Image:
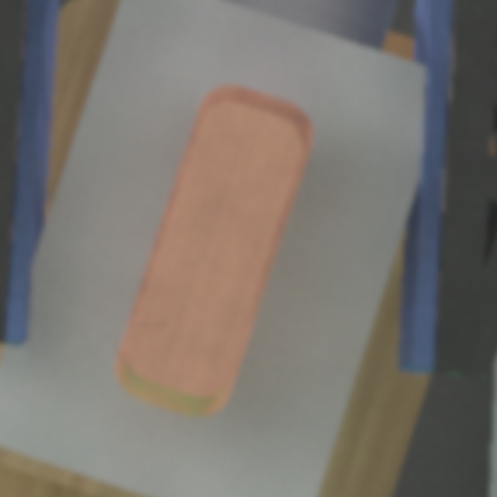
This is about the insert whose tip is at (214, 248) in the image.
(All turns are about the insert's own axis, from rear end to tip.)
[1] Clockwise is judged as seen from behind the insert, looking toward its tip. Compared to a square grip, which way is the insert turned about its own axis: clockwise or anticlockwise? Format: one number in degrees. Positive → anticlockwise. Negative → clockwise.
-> 14.8
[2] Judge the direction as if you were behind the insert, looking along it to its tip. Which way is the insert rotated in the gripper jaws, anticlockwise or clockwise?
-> anticlockwise
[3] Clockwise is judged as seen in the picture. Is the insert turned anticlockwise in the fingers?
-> no
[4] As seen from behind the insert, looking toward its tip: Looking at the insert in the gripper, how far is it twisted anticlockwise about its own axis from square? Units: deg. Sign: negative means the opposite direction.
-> 14.8
